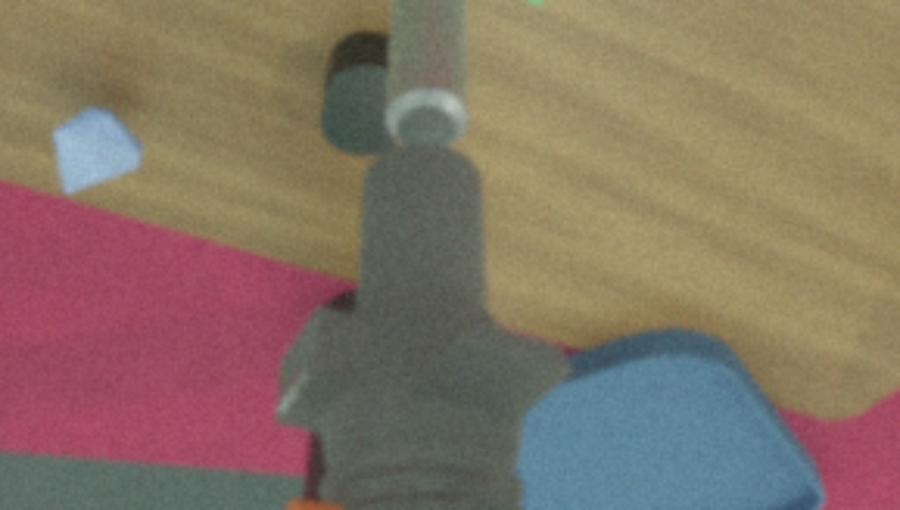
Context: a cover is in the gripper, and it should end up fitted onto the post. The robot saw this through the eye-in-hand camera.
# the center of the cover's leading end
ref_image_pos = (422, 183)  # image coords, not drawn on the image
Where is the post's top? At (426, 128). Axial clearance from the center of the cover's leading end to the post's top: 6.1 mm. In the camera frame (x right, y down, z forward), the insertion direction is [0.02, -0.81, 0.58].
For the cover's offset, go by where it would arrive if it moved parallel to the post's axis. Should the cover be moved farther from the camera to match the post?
No

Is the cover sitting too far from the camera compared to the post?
Yes

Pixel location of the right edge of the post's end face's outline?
(457, 128)

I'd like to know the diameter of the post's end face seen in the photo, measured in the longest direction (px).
61

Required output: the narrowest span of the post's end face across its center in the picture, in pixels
45

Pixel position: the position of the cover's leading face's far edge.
(421, 222)

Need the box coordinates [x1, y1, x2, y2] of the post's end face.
[396, 105, 457, 150]

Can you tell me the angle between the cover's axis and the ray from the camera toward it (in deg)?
48

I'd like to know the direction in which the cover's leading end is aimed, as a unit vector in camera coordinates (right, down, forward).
[0.01, -0.83, 0.55]

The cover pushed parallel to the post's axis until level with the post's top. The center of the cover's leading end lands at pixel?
(423, 144)

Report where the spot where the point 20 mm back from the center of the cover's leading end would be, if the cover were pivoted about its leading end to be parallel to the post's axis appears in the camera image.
(419, 328)
